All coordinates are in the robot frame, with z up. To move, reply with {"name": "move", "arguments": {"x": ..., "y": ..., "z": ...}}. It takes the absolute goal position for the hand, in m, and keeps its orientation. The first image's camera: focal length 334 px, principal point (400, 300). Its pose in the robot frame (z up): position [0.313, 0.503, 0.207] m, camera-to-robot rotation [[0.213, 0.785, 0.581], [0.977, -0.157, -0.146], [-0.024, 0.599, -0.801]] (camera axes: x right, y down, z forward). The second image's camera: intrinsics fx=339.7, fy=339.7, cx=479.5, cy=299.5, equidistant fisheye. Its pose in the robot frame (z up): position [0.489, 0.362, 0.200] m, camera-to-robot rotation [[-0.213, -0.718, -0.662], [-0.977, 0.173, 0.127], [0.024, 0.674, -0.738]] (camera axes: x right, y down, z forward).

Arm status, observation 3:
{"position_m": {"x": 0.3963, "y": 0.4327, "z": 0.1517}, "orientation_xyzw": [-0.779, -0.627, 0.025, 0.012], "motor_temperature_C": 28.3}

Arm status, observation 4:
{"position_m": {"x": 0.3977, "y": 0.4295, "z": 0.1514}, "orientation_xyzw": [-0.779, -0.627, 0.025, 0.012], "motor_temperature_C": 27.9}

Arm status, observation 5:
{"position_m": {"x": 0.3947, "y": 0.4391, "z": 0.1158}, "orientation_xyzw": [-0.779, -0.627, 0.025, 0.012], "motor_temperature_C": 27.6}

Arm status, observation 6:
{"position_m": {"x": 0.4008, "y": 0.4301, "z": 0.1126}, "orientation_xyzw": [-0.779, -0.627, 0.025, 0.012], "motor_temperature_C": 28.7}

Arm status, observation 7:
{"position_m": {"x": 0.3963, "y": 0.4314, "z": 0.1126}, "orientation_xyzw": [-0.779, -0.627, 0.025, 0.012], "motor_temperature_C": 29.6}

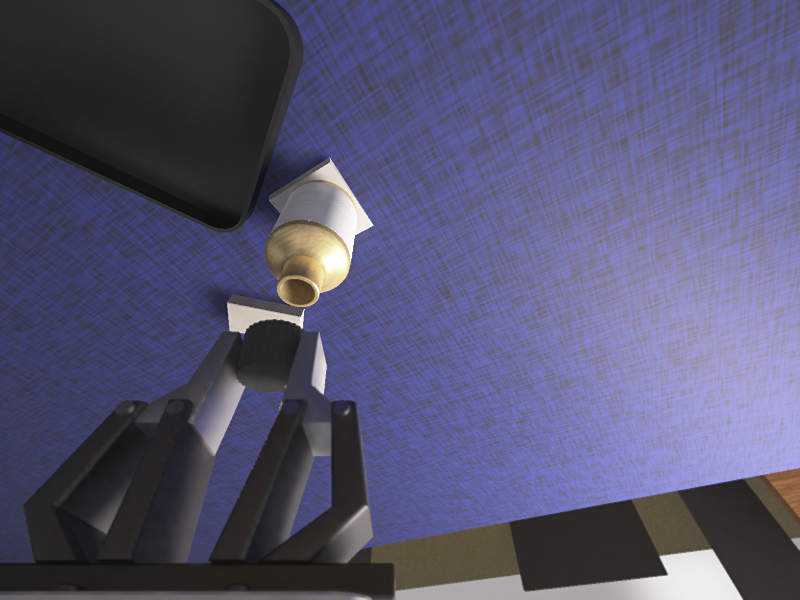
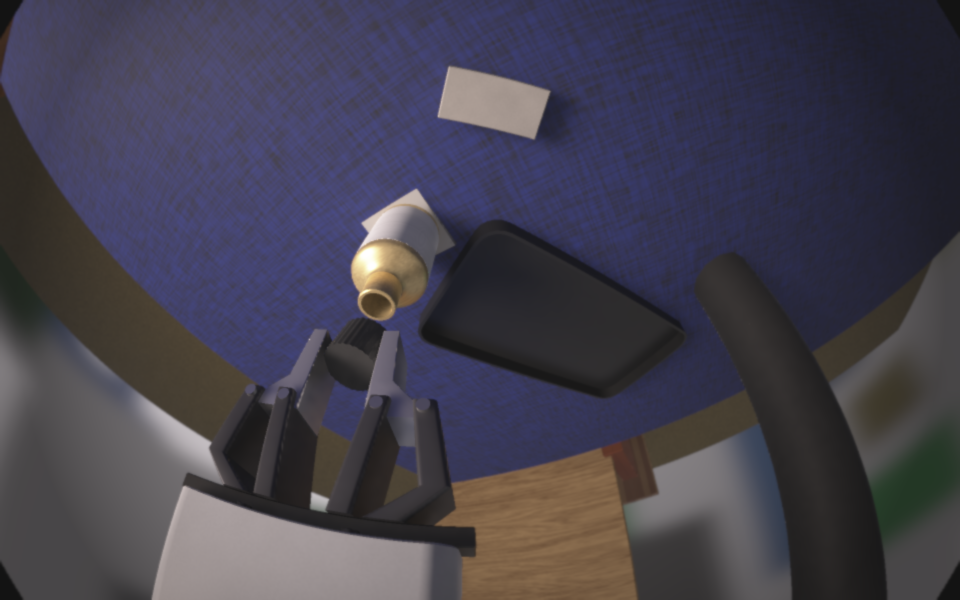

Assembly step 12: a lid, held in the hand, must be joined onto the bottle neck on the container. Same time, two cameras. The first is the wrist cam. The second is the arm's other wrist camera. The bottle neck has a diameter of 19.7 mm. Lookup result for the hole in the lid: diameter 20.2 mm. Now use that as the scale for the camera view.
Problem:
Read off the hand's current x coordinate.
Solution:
0.3963
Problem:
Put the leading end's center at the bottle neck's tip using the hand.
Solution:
{"name": "move", "arguments": {"x": 0.3931, "y": 0.4345, "z": 0.0863}}
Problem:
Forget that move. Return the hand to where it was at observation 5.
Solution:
{"name": "move", "arguments": {"x": 0.3947, "y": 0.4391, "z": 0.1158}}
